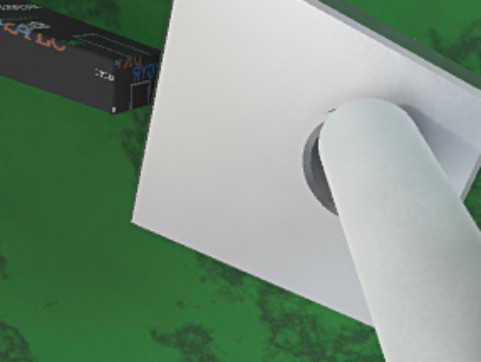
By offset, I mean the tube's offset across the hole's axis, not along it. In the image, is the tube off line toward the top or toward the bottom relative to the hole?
Toward the top

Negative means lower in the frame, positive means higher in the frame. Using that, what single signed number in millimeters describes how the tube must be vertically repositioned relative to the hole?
-10.2 mm

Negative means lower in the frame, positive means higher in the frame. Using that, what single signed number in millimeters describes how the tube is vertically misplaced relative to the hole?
+10.2 mm

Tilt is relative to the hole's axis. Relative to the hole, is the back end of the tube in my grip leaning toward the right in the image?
Yes

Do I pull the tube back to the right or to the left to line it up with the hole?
left

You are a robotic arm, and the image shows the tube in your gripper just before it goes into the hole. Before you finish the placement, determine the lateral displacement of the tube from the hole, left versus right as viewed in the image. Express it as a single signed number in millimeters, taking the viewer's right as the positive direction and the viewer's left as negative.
+8.8 mm

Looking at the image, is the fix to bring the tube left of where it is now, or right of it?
The fix is to bring it left.

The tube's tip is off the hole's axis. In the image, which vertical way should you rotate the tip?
Down
